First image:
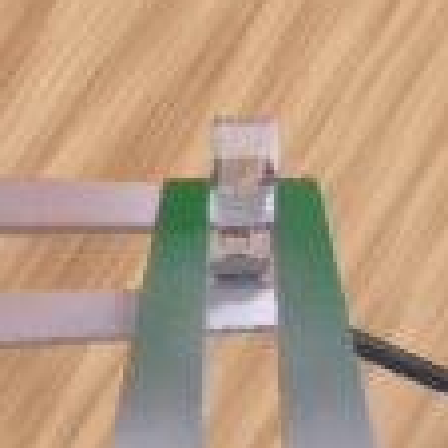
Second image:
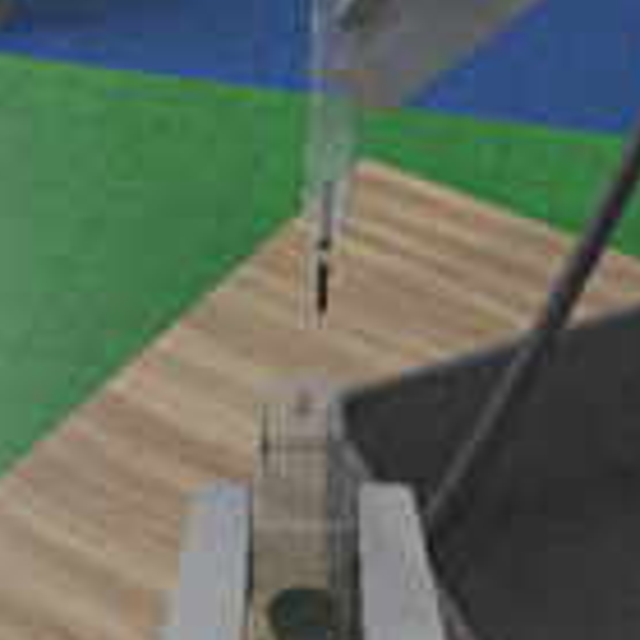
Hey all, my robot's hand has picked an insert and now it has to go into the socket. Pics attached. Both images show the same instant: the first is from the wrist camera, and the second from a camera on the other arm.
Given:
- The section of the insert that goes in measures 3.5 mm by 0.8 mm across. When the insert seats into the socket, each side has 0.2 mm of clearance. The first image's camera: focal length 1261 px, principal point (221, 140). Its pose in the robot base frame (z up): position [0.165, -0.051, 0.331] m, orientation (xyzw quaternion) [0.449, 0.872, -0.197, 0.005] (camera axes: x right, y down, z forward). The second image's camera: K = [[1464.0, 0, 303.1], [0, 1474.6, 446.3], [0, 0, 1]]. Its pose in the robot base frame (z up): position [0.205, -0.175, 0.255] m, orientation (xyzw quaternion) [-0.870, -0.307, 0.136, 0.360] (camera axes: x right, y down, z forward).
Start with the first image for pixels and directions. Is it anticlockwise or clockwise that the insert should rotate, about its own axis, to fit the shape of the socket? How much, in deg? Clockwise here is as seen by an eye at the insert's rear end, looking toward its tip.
Unclear from this view: somewhere between 10° clockwise and 26° anticlockwise. A closer look or another angle would help.

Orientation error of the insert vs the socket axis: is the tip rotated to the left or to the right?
left

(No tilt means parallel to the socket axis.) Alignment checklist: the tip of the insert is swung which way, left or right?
left

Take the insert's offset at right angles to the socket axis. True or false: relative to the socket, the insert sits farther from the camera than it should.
False

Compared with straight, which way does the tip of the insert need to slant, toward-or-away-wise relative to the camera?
Toward the camera

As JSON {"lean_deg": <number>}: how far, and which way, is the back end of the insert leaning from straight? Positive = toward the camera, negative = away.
{"lean_deg": 3}

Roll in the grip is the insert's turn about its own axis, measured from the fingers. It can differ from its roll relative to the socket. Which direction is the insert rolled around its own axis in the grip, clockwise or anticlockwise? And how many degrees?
Hard to tell from this view: probably between 11° clockwise and 25° anticlockwise. A closer look or another angle would help.
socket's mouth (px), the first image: (234, 233)
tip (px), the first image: (237, 224)
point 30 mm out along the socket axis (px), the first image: (229, 163)
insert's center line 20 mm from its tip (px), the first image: (240, 185)
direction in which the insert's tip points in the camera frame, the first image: [0.00, 0.29, 0.96]
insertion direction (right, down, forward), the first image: [0.03, 0.33, 0.94]
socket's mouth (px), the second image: (303, 403)
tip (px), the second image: (321, 303)
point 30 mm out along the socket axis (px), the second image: (303, 71)
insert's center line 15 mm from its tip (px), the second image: (332, 132)
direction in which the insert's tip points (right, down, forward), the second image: [-0.05, 0.83, 0.56]
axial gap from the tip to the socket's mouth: 9.7 mm
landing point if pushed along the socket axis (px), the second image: (320, 400)
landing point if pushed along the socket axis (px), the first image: (239, 243)

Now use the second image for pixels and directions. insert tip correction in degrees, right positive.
3

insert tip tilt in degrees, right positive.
-3
